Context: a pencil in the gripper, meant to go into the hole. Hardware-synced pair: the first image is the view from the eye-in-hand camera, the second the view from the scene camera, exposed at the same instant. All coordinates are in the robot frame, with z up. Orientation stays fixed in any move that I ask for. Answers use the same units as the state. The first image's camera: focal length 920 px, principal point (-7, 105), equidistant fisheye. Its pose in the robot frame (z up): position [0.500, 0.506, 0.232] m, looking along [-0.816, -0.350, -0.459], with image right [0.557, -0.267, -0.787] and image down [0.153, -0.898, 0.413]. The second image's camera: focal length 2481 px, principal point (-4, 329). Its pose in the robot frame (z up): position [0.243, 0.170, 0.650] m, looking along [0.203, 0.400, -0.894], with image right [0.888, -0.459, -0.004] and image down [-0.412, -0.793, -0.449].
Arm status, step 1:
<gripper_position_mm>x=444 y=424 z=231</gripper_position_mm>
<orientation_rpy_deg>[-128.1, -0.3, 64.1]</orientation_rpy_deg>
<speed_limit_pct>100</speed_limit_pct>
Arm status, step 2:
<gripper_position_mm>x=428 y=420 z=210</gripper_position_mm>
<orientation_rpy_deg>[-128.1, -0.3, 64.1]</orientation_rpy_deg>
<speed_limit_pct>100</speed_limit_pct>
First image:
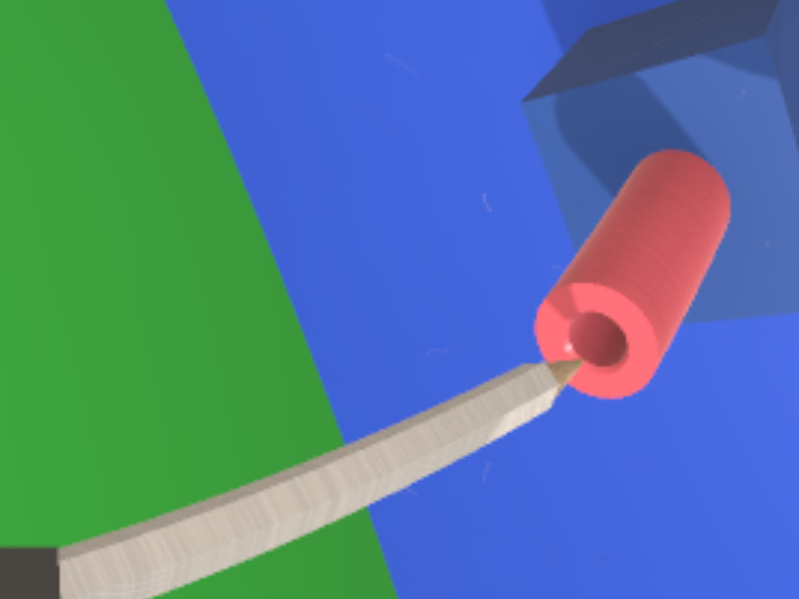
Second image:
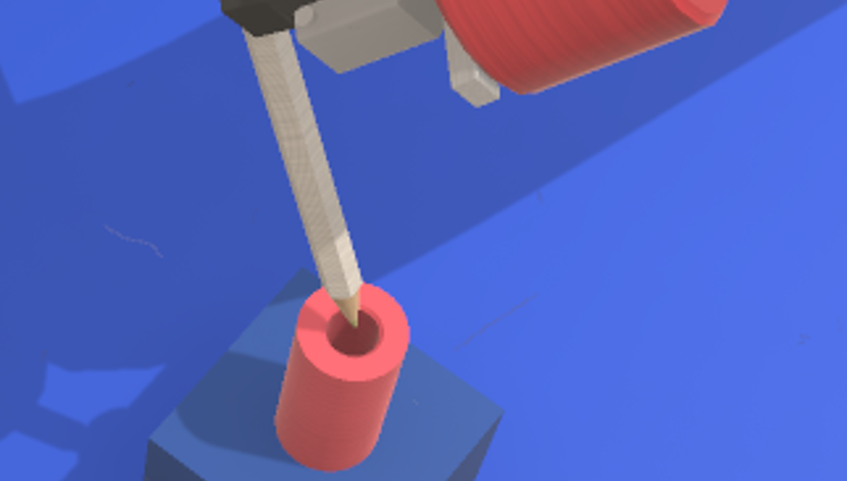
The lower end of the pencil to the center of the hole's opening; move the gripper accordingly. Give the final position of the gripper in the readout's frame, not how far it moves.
x=429 y=421 z=205
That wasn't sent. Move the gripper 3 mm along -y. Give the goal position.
x=428 y=417 z=210
